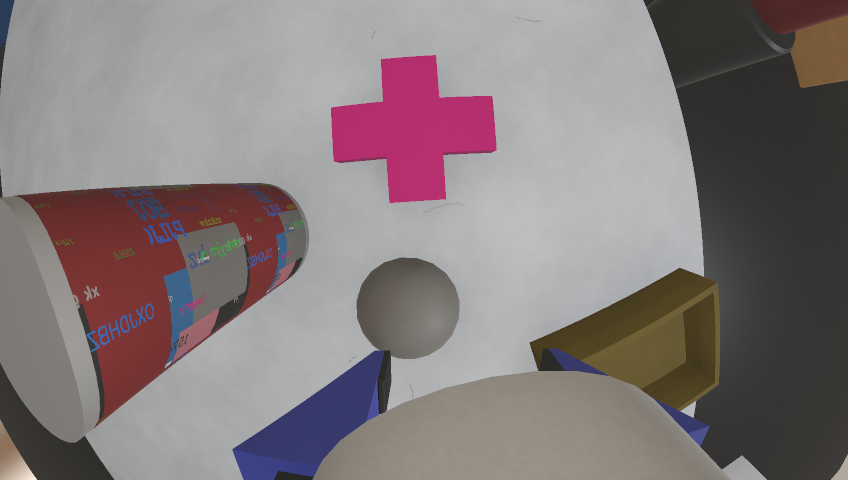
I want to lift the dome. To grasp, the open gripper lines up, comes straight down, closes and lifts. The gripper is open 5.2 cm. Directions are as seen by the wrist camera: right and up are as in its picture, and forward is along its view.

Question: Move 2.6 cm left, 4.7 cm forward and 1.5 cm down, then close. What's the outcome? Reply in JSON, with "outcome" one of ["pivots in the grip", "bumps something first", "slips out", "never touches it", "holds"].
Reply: {"outcome": "slips out"}
